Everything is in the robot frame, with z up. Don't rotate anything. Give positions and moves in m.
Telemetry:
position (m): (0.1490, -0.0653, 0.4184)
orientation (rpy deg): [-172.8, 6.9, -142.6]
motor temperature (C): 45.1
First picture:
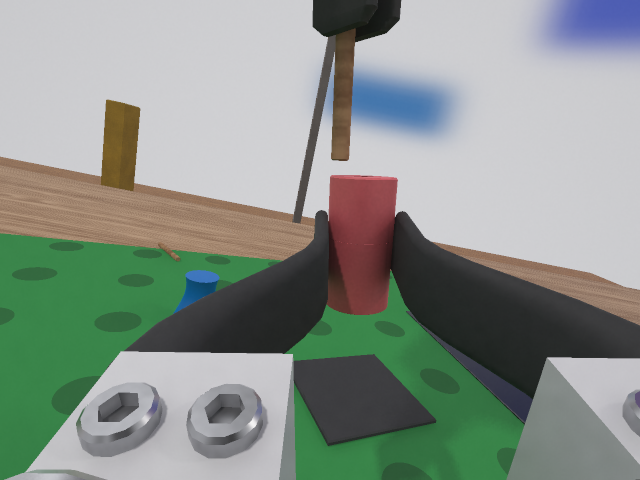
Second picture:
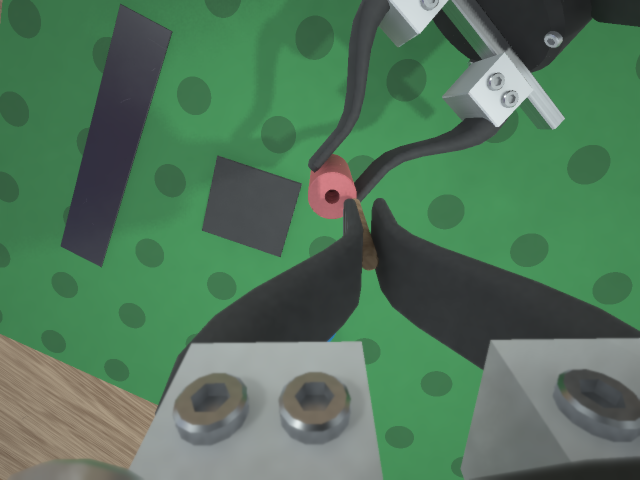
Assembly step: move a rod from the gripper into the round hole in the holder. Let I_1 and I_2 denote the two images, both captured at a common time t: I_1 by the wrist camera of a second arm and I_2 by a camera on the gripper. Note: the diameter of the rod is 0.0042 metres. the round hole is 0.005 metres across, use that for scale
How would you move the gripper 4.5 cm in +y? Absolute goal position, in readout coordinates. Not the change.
(0.1490, -0.0203, 0.4184)
